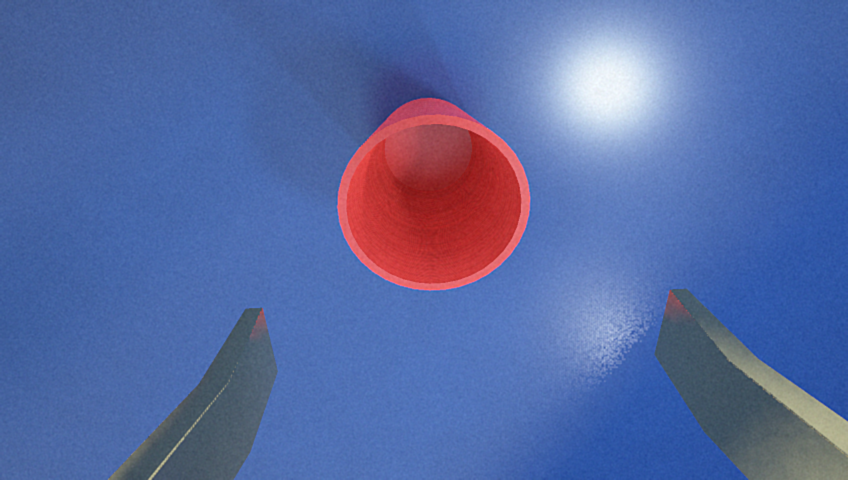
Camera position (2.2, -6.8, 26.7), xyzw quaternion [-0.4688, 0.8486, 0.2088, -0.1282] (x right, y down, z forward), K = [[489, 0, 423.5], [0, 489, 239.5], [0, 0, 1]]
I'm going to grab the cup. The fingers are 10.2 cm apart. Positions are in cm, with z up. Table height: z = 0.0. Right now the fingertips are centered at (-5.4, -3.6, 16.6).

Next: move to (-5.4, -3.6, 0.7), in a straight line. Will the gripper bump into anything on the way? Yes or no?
No

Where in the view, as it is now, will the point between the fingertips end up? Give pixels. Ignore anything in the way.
(437, 145)

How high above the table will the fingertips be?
0.7 cm

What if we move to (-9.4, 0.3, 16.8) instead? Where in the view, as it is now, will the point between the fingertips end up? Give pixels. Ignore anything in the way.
(420, 473)

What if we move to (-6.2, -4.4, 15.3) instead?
(500, 306)

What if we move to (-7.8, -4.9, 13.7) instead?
(528, 306)

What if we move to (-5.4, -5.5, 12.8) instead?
(506, 230)

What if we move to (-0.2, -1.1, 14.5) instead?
(282, 190)

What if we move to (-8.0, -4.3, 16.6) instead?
(535, 382)

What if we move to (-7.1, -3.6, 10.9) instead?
(473, 264)

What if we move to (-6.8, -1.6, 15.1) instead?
(427, 356)
